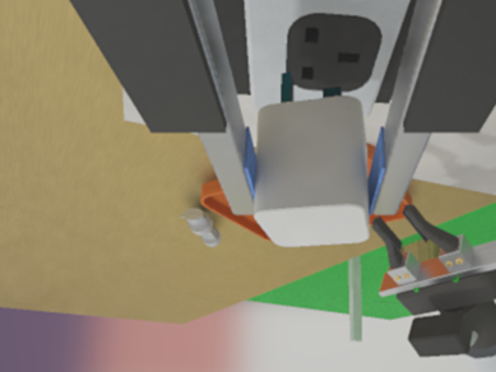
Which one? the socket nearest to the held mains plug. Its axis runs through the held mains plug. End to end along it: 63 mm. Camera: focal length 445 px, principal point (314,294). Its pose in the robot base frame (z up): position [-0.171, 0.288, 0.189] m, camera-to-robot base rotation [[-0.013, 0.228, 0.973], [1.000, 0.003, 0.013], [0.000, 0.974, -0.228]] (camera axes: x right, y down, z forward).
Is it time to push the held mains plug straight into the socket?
No. Twist the held mains plug 16 degrees clockwise, as seen from its rear end. Shift the held mains plug 7 mm right and 1 mm toward the camera. Then slide it straight in.
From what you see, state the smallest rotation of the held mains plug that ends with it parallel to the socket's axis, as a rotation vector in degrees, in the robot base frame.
[0, 0, 0]
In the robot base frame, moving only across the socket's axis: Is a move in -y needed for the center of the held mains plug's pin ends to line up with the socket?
no
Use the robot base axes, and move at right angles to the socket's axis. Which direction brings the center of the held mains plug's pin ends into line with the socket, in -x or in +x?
-x
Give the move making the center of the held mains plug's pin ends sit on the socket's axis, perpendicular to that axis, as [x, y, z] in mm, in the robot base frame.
[-1.5, 7.2, 0.0]
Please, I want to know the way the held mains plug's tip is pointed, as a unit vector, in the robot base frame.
[0.00, 0.00, -1.00]
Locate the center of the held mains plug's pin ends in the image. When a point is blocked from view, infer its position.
(315,91)
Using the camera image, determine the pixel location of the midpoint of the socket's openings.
(331,57)
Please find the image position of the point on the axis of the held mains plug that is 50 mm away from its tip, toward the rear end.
(315,198)
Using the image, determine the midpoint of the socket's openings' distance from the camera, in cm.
22.1 cm
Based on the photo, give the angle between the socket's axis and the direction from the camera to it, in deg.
49 degrees
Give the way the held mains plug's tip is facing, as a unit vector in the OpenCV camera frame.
[0.00, -0.97, 0.23]
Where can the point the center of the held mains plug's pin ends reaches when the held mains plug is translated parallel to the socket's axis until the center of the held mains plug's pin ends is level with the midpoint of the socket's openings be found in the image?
(315,59)
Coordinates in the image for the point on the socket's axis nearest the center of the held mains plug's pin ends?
(331,89)
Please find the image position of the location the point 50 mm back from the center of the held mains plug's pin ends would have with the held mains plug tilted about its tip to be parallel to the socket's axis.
(315,198)
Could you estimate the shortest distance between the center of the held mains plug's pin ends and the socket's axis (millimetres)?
7 mm
